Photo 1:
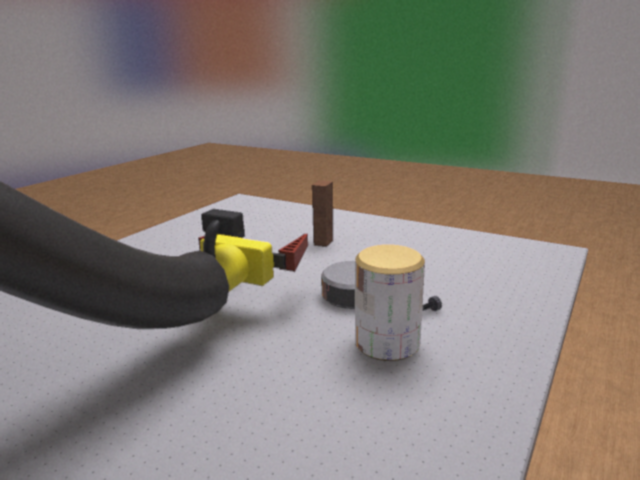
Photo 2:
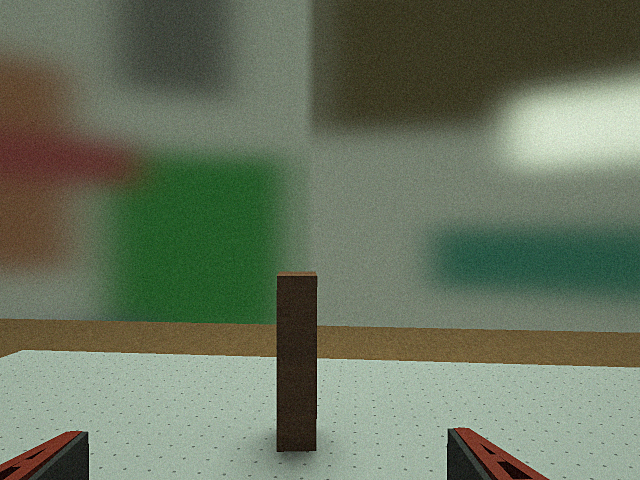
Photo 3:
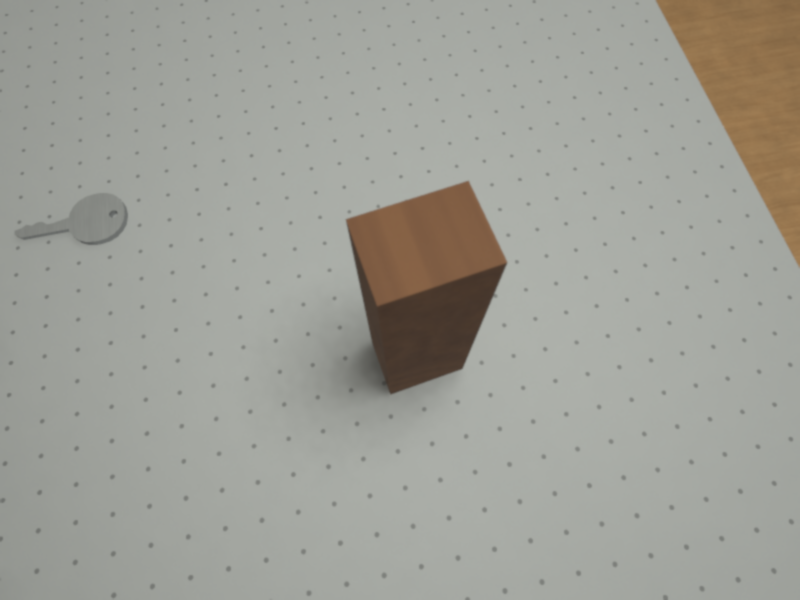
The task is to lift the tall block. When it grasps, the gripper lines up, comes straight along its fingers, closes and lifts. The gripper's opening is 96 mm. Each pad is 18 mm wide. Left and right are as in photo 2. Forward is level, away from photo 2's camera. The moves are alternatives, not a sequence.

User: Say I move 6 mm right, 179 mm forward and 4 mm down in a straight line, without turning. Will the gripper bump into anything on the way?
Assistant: No.

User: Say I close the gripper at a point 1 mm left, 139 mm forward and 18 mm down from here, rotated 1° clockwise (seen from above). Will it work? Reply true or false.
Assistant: false

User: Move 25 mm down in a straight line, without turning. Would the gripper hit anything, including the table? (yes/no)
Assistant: no

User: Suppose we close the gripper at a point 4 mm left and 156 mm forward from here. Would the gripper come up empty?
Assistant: No.

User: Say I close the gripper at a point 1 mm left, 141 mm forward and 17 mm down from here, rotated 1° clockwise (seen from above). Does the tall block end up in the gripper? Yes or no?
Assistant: No

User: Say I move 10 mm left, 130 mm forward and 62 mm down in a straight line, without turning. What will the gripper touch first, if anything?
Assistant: The table

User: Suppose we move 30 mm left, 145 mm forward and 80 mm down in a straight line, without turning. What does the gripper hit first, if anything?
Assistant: The table

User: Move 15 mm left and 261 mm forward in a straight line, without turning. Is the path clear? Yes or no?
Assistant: No
